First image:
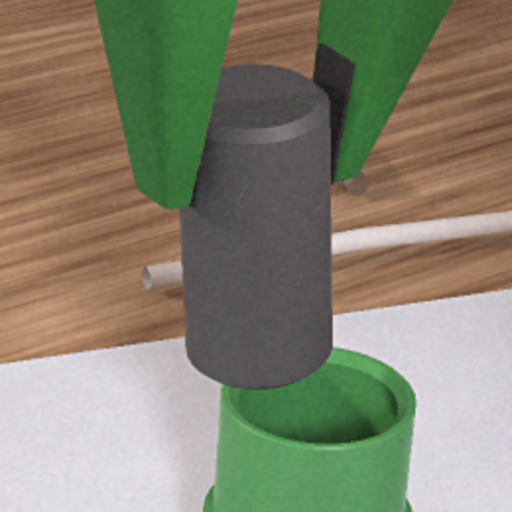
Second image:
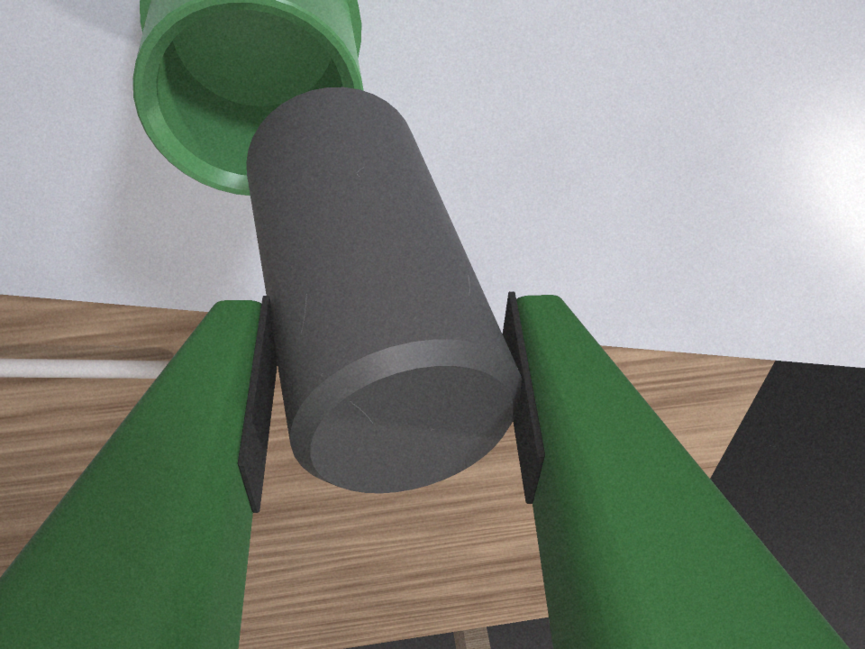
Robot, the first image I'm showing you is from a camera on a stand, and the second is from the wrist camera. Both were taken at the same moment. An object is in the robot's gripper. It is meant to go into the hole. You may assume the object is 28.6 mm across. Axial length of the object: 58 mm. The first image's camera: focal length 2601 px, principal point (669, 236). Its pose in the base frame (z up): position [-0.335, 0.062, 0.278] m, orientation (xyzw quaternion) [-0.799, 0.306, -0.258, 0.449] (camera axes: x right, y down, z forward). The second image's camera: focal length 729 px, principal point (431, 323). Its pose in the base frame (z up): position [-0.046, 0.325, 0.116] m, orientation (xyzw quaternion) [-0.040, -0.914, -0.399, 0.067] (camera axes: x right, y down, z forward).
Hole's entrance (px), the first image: (319, 394)
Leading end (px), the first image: (259, 353)
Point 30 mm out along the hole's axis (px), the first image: (330, 265)
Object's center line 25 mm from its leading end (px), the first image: (256, 246)
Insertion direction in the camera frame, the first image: [-0.14, 0.88, 0.46]
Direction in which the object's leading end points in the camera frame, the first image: [-0.06, 0.84, 0.53]
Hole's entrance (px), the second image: (252, 106)
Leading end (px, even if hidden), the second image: (331, 159)
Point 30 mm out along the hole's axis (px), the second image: (250, 213)
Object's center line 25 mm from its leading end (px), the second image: (359, 254)
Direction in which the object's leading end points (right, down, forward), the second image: [-0.26, -0.71, 0.66]
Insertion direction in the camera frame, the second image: [-0.15, -0.72, 0.67]
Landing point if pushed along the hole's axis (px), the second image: (327, 122)
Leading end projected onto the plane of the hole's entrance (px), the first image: (256, 403)
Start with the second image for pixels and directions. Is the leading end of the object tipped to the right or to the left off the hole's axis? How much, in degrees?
6° left
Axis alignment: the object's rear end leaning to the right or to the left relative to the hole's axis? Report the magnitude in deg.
6° right
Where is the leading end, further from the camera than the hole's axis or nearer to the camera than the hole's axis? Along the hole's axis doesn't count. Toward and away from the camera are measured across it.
Further
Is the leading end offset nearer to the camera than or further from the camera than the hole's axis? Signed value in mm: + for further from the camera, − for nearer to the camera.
3.1
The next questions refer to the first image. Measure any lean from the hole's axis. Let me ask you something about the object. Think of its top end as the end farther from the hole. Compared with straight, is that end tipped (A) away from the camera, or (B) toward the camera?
B
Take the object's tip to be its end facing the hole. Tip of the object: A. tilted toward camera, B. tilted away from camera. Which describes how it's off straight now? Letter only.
B
